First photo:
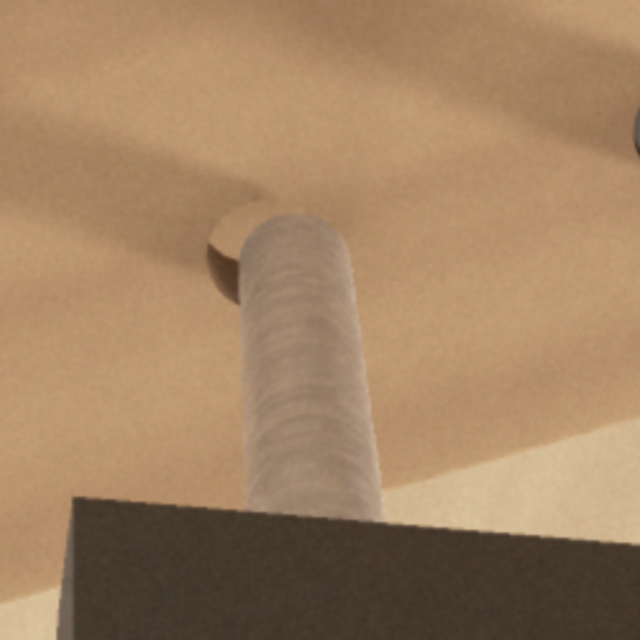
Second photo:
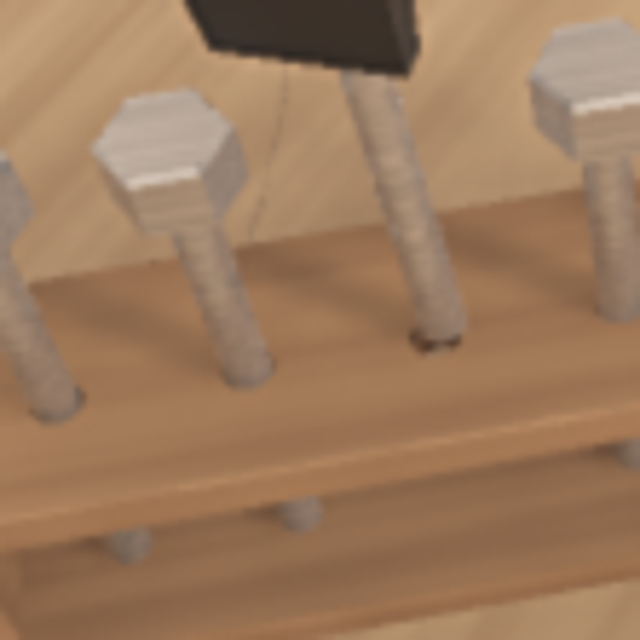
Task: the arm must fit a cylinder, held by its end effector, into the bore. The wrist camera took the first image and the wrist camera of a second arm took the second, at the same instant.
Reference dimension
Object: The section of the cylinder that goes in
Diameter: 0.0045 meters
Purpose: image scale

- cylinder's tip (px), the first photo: (294, 265)
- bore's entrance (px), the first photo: (266, 255)
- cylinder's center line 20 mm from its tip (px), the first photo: (312, 483)
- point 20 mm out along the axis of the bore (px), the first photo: (322, 492)
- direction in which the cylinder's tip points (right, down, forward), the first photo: [0.04, -0.27, 0.96]
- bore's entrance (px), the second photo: (435, 336)
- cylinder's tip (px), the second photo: (444, 323)
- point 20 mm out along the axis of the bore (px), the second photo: (404, 199)
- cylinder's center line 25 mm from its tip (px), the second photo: (385, 135)
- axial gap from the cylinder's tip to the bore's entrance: 2 mm
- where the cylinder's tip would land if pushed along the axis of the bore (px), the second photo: (446, 334)
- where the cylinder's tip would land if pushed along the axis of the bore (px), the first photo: (290, 248)

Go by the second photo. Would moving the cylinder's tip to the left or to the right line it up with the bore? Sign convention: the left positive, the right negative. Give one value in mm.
1

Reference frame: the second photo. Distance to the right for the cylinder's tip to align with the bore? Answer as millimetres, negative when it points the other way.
-1

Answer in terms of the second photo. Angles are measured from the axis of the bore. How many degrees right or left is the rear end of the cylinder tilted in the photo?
3° left.

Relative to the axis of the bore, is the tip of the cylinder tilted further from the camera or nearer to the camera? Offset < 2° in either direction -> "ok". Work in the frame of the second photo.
nearer

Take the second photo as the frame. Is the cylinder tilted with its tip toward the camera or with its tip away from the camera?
It's tilted 4° with its tip toward the camera.

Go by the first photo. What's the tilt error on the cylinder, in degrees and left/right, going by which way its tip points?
4° right

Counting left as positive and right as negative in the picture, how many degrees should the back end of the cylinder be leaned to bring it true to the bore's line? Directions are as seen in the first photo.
-4°
